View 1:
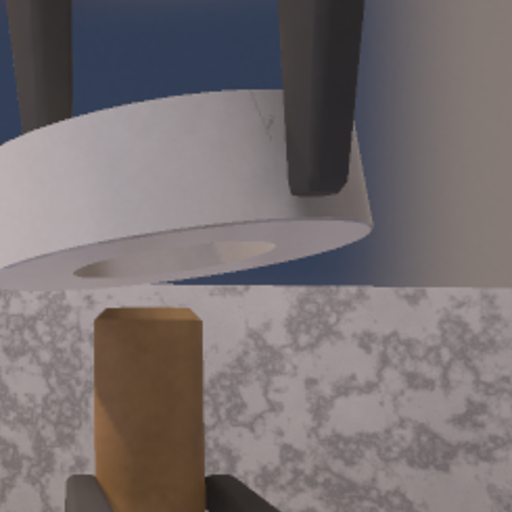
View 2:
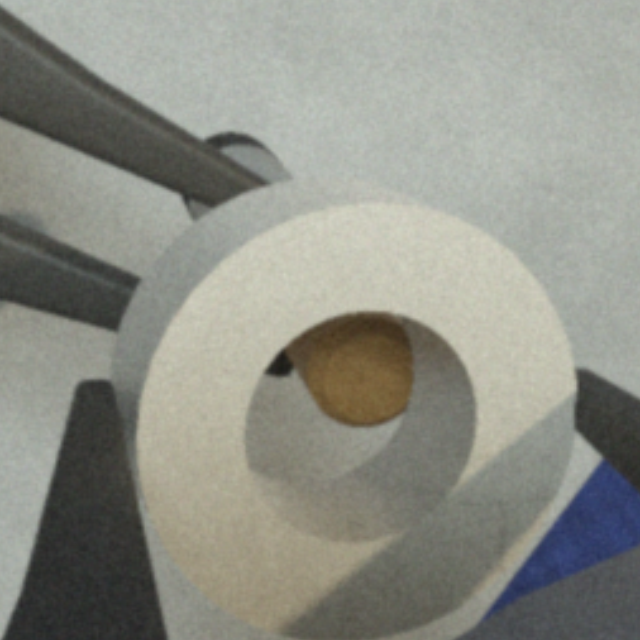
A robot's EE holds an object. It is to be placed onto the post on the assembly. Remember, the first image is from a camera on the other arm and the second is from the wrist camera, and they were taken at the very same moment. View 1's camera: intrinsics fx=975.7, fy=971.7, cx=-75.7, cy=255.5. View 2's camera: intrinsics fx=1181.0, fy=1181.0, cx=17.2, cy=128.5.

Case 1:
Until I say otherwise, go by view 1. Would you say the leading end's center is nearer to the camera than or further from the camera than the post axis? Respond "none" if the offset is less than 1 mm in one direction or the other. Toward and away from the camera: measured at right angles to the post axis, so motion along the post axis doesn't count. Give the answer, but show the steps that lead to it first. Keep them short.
View 1: leading end at (171, 261), post at (147, 308)
View 2: leading end at (310, 379), post at (370, 378)
Let g be the gap along the axis, d the offset away from view 1's camera, and s the offset to the right in view 1
s ≈ 3.2 mm
In view 1 it looks 5.9 mm out along the axis: 1.0 g - 0.03 d = 5.9
In view 2 it looks -3.4 mm out along the axis: 0.48 g + 0.83 d + 0.27 s = -3.4
Solving: g = 5.6 mm, d = -8.4 mm
Final answer: nearer

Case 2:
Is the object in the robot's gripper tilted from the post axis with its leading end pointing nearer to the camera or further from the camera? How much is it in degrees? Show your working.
Leading end at (171, 261)
10 mm back along its center line: (160, 184)
If it were straight, that would be at (170, 182)
The difference has a component of 0.6 px further from the camera
At about 1.2 px/mm, that's 0.6 / 1.2 = 0.5 mm
Its back end leans asin(0.5 / 10) = 3° that way, so its leading end points nearer to the camera
Final answer: nearer, 3 degrees

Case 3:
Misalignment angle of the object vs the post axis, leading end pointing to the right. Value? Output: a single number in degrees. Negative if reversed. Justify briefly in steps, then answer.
Leading end at (171, 261)
10 mm back along its center line: (160, 184)
If it were straight, that would be at (170, 182)
The difference has a component of 10.4 px to the left
At about 8.15 px/mm, that's 10.4 / 8.15 = 1.3 mm
Its back end leans asin(1.3 / 10) = 7° that way, so its leading end points to the right
Final answer: 7

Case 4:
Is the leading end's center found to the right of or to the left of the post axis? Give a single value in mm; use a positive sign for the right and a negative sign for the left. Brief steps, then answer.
Leading end at (171, 261), post at (147, 308)
Gap along the axis ≈ 5.7 mm
Pushed straight on, it lands at (172, 306)
Its miss has a component of 25.1 px to the right
Scale that way ≈ 7.96 px/mm
Offset = 25.1 / 7.96 = 3.2 mm
Final answer: 3.2
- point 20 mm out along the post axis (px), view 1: (145, 161)
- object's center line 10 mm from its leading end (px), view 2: (345, 412)
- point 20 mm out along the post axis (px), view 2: (429, 460)
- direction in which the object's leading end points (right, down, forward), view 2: [-0.12, -0.14, 0.98]
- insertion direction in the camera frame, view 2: [-0.01, -0.21, 0.98]
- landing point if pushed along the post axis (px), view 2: (298, 359)

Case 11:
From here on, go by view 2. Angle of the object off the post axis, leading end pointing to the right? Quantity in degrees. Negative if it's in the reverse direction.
-7

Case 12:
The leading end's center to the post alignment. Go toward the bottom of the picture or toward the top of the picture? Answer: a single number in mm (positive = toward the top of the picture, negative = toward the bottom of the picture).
-2.4

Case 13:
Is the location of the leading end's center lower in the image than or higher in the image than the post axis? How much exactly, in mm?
higher, 2.4 mm
